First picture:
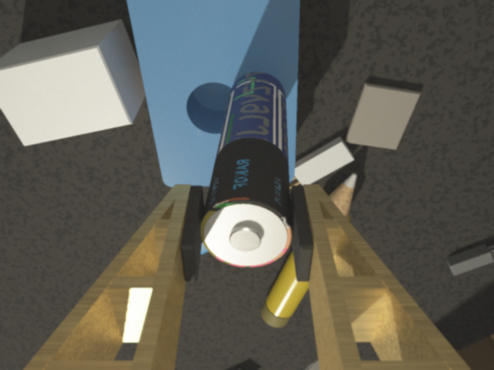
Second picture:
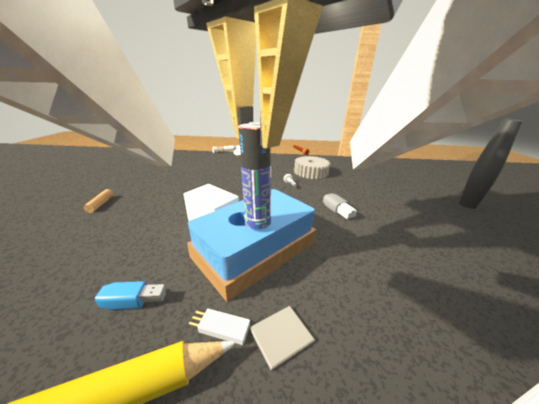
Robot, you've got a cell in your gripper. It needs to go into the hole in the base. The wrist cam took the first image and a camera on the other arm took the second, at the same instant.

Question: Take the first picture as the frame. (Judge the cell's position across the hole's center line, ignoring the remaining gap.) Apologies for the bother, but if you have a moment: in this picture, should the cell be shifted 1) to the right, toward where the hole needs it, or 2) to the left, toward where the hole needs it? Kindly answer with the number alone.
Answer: 2
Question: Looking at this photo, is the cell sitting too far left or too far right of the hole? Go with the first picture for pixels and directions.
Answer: It's sitting too far right.
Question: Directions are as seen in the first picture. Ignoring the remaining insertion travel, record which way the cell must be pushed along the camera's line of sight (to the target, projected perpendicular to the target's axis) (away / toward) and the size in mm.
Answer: Away, 5.7 mm
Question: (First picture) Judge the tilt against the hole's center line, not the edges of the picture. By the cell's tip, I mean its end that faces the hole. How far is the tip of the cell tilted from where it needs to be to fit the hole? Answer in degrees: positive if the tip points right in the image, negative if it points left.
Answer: +3°
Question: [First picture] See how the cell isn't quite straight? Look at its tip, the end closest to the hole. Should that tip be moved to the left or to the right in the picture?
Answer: Left
